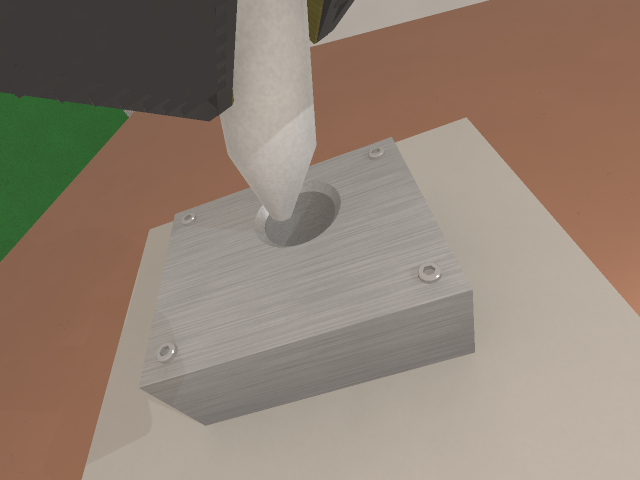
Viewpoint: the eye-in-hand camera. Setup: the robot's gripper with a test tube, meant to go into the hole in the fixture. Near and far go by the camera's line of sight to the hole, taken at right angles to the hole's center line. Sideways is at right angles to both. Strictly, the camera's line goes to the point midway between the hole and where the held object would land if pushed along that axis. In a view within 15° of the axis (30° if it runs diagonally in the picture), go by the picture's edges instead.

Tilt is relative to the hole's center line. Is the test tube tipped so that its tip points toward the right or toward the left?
Its tip points toward the left.

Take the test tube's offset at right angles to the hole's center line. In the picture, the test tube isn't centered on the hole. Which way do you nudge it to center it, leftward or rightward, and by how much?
Rightward, 3.5 mm

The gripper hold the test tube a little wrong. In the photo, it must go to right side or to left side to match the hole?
Right side

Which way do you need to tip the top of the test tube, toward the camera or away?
toward

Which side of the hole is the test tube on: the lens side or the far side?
the lens side
